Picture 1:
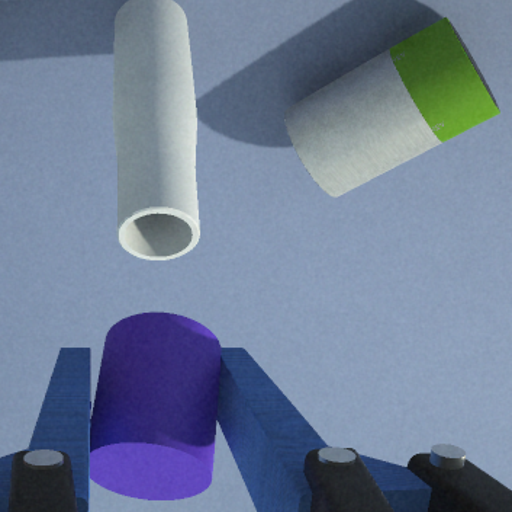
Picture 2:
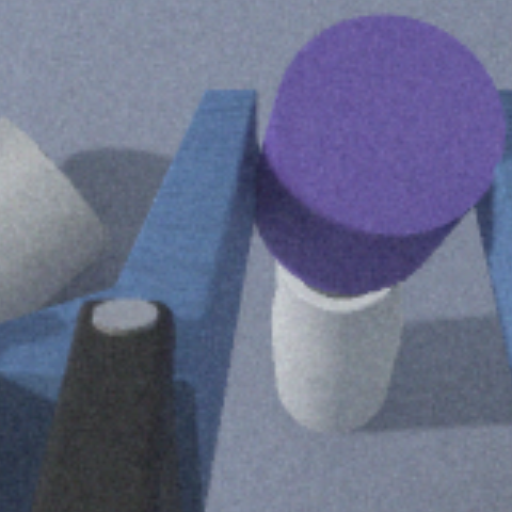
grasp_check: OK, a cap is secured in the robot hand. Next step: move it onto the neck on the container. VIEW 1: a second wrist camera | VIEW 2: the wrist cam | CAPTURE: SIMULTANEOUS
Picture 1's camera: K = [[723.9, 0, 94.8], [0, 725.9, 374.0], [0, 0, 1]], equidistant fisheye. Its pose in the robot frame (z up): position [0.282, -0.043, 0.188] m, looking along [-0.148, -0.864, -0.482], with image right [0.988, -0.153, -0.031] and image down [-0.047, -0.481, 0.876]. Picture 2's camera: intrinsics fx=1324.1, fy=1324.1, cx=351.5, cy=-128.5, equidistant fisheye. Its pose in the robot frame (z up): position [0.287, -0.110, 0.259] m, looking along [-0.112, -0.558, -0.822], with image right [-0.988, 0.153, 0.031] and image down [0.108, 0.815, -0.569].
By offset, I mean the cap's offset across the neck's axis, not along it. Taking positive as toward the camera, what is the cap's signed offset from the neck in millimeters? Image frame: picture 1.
+5 mm
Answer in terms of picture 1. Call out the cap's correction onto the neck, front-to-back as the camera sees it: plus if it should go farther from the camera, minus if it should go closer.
+5 mm
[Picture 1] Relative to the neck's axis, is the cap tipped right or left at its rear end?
Left
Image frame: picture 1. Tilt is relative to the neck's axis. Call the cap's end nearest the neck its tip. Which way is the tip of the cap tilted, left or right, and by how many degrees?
Right, 7 degrees
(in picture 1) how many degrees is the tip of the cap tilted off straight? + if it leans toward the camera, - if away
-5°
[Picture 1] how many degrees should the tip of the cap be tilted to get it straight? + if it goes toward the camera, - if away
+5°
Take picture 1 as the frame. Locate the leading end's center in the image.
(163,347)
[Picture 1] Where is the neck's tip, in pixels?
(158,236)
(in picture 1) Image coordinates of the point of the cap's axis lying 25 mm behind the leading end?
(148,464)
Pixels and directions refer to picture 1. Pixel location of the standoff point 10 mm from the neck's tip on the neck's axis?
(159,271)
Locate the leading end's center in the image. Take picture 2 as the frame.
(349,199)
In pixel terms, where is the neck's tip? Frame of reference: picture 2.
(342,246)
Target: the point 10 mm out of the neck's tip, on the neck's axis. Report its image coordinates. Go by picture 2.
(344,222)
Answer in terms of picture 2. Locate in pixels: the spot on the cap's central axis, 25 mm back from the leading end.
(388,127)
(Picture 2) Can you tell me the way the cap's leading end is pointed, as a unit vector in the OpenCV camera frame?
[-0.15, 0.50, 0.85]
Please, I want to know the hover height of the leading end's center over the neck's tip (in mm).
32 mm
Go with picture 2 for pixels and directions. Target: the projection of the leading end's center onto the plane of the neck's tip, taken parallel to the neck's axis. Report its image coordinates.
(342,280)
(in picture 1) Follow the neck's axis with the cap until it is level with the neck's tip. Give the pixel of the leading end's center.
(160,221)
